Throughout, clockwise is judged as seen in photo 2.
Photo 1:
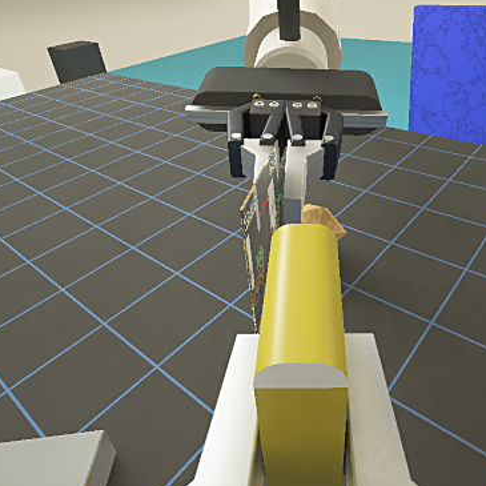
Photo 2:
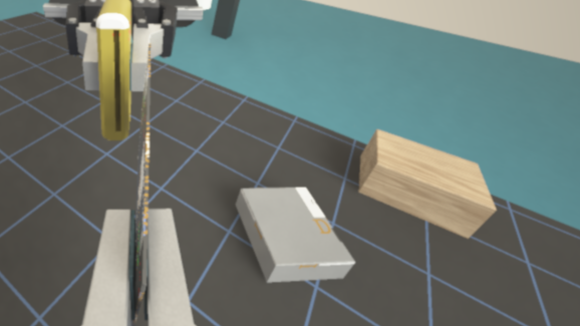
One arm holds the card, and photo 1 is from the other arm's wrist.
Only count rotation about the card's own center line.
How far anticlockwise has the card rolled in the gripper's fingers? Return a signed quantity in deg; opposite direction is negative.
-5.2
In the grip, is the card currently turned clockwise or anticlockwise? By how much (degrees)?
5.2° clockwise
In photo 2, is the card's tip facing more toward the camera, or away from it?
Away
